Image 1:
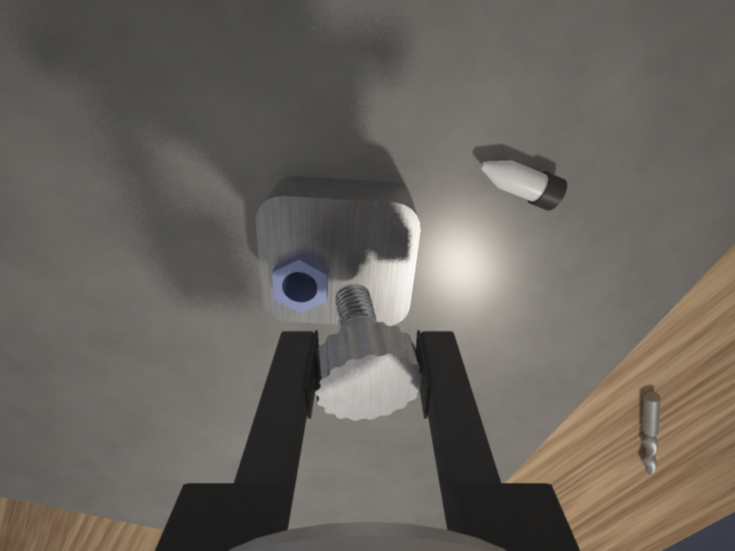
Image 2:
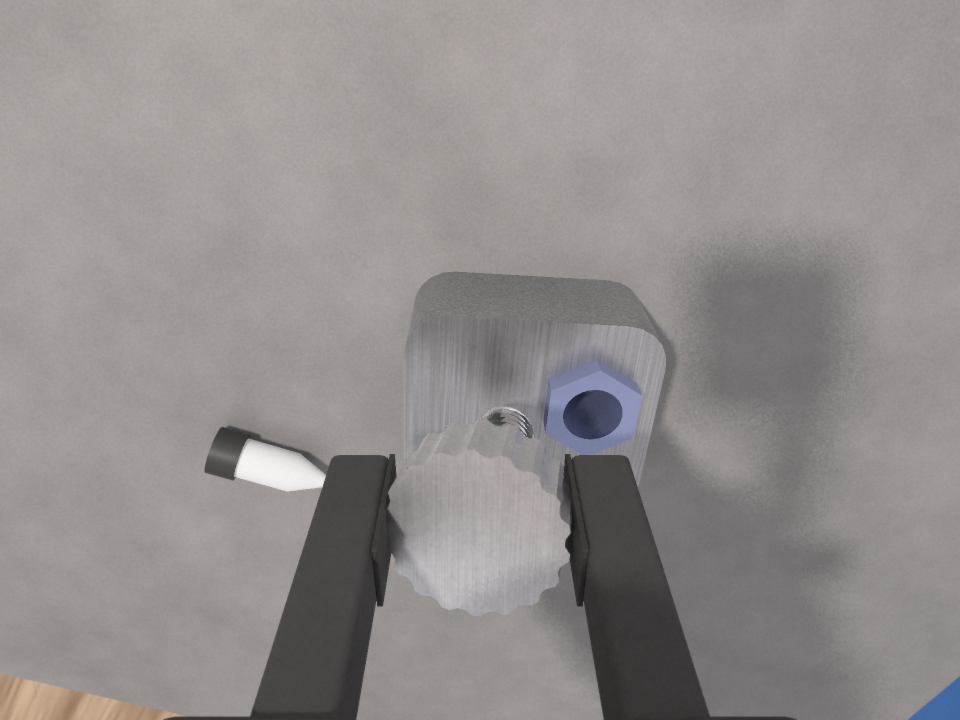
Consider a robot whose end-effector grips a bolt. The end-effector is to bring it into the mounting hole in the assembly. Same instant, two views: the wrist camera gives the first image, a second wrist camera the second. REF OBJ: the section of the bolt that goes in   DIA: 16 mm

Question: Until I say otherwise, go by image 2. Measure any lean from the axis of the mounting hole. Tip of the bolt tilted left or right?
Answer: Right

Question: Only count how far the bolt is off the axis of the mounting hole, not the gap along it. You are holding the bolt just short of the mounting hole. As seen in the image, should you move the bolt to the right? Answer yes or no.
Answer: Yes

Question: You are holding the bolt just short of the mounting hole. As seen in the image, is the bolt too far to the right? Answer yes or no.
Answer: No

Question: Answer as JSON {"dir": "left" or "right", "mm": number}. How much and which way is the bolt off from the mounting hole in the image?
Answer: {"dir": "left", "mm": 24}

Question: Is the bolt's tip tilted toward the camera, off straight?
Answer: No.

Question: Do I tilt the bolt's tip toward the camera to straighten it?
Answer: Yes.
